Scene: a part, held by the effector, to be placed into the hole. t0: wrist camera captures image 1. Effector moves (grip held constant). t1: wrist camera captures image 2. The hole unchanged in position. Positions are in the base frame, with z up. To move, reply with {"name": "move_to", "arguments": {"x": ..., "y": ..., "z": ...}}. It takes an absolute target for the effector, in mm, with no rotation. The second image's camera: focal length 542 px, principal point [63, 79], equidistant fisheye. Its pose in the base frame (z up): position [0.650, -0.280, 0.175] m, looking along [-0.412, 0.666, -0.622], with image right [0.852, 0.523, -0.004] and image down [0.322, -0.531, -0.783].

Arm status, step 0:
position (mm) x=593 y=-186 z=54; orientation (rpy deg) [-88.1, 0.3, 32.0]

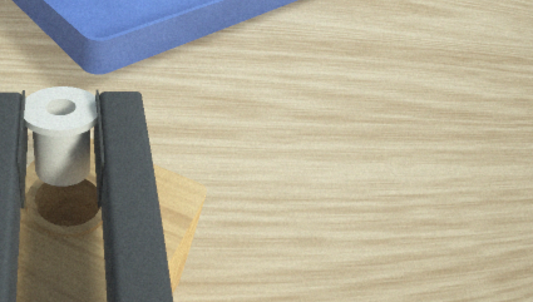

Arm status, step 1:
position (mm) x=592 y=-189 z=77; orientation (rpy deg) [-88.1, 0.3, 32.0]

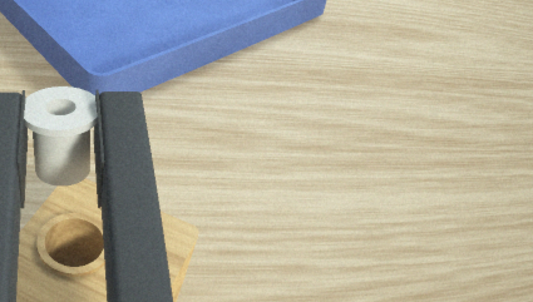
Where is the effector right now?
x=592 y=-189 z=77
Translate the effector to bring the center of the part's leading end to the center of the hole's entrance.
{"name": "move_to", "arguments": {"x": 597, "y": -191, "z": 46}}
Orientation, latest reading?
[-88.1, 0.3, 32.0]
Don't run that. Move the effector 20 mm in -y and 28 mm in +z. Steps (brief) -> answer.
Now at x=592 y=-189 z=77
Move by x=0 y=-20 z=28
x: 592 + 0 = 592
y: -189 - 20 = -209
z: 77 + 28 = 105
Answer: {"name": "move_to", "arguments": {"x": 592, "y": -209, "z": 105}}
